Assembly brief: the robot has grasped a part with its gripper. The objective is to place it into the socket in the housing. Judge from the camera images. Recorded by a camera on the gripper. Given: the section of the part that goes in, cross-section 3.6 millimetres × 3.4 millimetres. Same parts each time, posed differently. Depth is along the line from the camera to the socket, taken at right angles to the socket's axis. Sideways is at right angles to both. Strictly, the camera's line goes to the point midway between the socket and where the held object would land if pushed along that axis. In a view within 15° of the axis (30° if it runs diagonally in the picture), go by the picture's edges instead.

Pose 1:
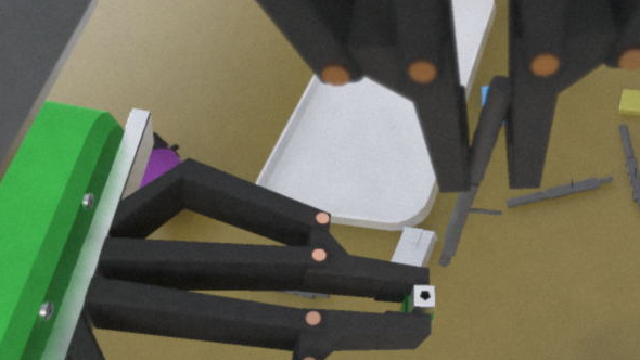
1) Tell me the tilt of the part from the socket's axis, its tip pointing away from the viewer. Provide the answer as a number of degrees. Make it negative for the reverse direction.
-4
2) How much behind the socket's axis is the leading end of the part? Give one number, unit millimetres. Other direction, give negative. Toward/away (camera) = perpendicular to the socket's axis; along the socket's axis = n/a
-1.5
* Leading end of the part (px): (443, 262)
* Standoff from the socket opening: 29.9 mm

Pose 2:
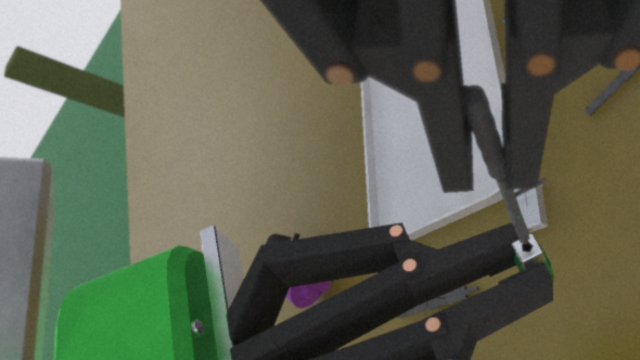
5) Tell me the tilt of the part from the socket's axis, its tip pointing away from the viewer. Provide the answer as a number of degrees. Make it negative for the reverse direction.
0
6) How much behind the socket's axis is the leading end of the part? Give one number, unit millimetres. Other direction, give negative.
0.1
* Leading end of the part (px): (524, 239)
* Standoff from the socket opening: 5.9 mm

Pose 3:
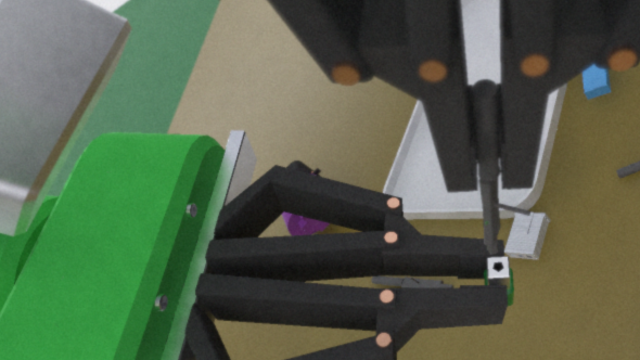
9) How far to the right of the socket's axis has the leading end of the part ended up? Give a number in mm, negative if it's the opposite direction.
-1.5
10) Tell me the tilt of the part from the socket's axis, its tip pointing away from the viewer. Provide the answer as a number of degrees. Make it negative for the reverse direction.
0
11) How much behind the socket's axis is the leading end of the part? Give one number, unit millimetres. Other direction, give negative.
-2.7
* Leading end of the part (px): (493, 250)
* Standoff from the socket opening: 17.5 mm

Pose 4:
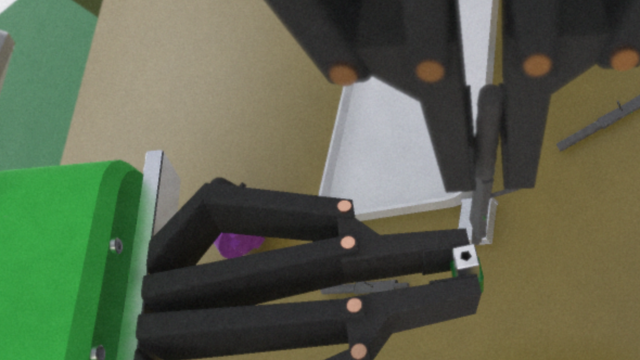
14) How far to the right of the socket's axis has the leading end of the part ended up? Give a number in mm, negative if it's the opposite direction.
3.8
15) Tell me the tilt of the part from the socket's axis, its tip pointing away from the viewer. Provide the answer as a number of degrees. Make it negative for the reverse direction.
3
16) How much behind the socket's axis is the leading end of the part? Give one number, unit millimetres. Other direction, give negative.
0.7
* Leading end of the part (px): (476, 240)
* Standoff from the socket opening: 9.3 mm

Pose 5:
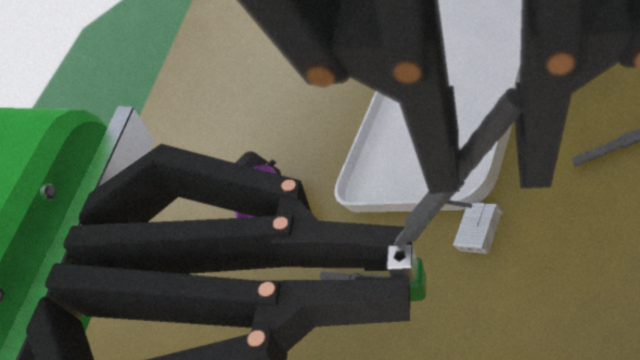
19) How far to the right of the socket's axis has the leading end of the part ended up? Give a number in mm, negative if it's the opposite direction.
1.2
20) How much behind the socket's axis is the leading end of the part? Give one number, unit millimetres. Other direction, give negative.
3.5
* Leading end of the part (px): (399, 243)
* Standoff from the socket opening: 1.5 mm

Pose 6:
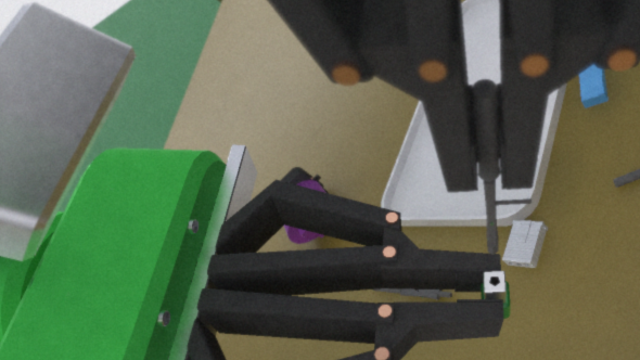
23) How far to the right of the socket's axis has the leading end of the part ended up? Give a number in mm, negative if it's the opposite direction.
0.0
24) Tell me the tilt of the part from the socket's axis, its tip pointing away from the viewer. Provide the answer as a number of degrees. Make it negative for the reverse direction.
0
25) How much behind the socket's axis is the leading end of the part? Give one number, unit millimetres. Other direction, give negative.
0.0
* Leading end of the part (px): (493, 250)
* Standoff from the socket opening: 23.6 mm

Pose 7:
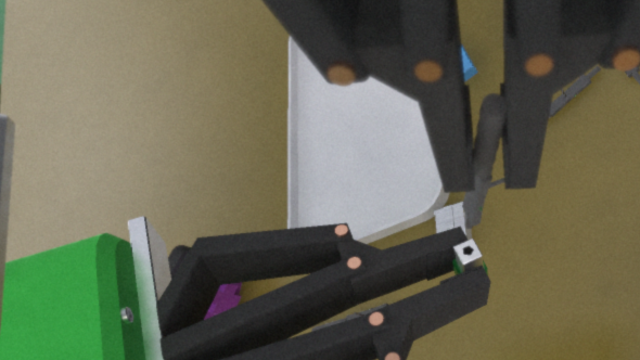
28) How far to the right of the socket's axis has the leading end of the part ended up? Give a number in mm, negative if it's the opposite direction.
1.5
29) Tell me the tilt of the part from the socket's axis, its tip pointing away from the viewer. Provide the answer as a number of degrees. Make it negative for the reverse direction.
12
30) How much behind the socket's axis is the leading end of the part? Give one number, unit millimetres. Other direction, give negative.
0.2
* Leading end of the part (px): (468, 224)
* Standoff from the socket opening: 17.5 mm

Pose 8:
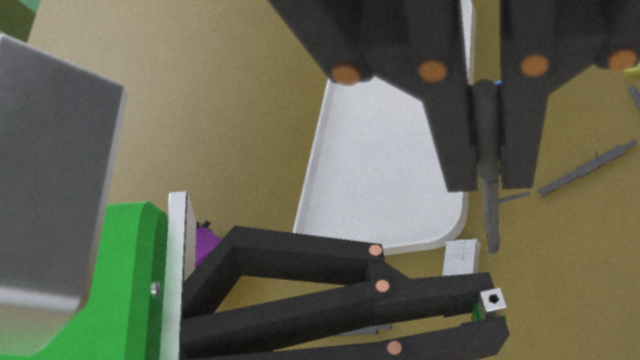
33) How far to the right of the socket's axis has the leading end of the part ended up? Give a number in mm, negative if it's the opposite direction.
-4.5
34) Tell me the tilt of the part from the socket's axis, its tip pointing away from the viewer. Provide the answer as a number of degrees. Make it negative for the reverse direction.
5
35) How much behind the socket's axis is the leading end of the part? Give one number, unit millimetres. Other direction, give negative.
2.9
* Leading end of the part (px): (493, 250)
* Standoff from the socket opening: 27.5 mm
